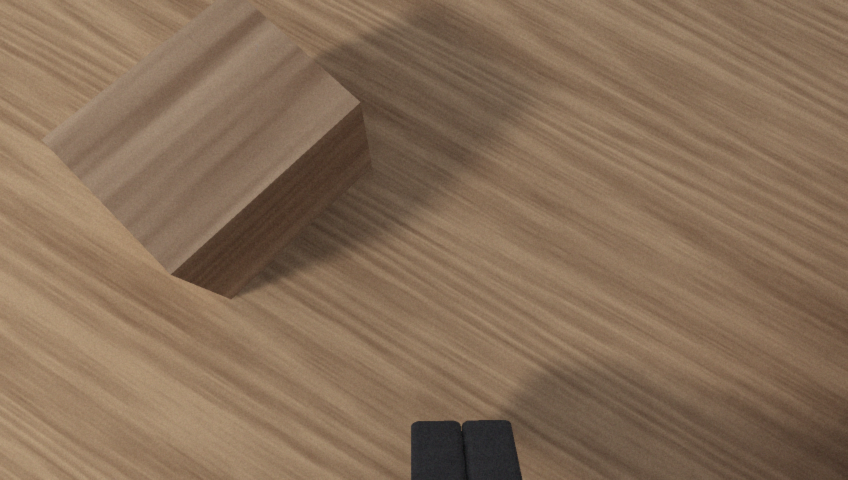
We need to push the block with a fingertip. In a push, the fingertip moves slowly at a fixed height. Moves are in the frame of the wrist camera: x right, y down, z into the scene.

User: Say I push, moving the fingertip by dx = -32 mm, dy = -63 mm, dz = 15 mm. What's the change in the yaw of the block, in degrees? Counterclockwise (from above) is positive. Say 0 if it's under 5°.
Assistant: 27
